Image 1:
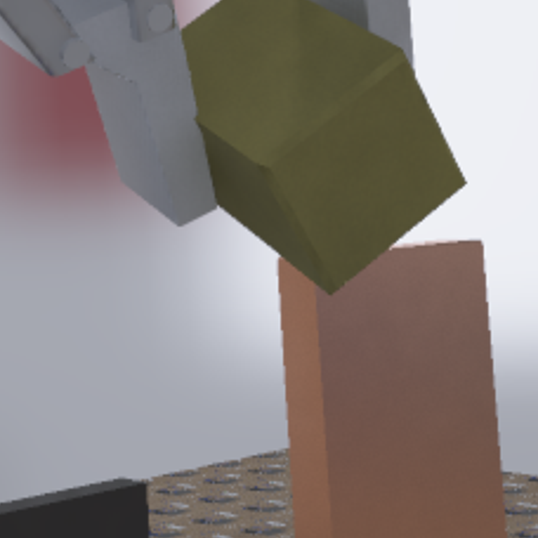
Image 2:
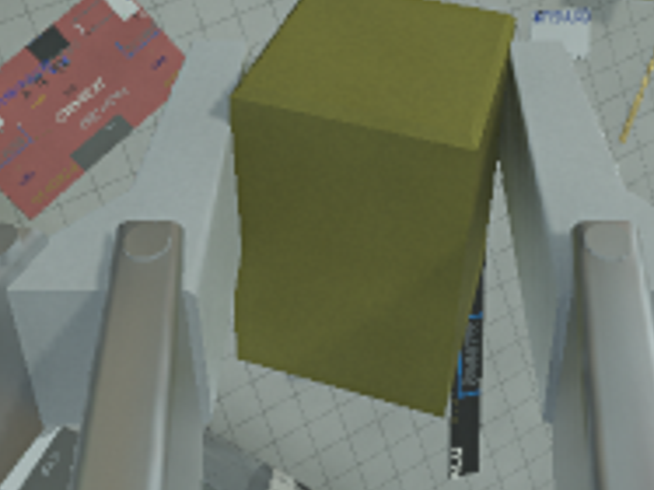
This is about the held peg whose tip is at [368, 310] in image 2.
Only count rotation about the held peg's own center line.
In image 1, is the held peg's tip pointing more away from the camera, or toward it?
toward
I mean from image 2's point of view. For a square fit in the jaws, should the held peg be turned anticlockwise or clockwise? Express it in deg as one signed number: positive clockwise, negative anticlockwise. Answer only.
-16.0
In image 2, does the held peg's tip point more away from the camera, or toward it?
away
